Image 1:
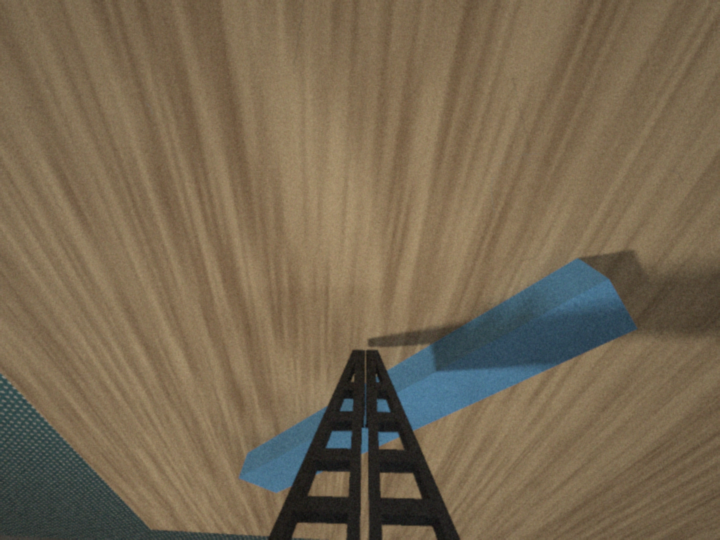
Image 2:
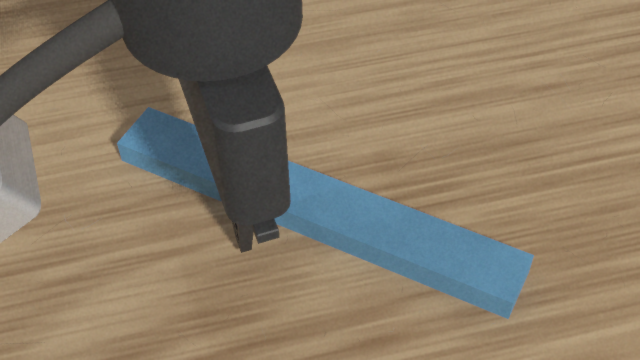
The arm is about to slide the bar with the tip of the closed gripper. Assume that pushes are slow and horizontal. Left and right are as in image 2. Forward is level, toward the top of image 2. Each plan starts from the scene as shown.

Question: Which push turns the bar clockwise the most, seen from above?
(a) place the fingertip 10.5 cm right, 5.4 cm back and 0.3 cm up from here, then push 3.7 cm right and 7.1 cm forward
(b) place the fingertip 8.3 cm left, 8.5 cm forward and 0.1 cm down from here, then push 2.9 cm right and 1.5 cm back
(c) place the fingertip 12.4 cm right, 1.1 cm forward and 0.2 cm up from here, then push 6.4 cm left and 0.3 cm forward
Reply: (c)
